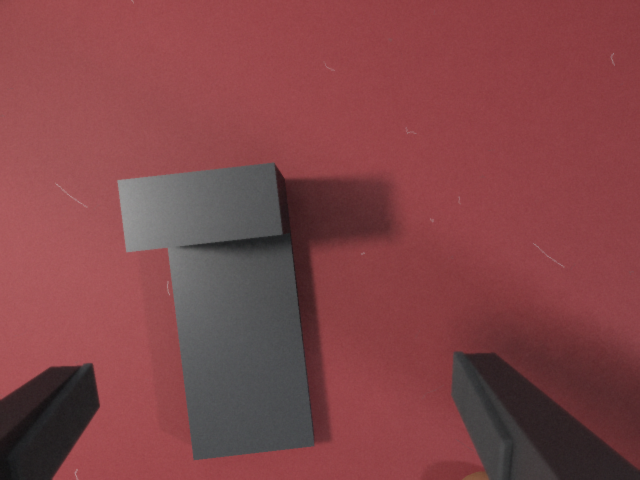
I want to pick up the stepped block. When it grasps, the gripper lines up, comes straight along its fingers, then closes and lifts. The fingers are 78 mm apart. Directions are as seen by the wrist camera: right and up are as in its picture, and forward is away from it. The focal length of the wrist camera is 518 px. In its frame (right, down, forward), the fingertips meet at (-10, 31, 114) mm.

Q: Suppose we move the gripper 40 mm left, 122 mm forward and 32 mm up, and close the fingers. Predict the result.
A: It's held firmly, and lifts cleanly.
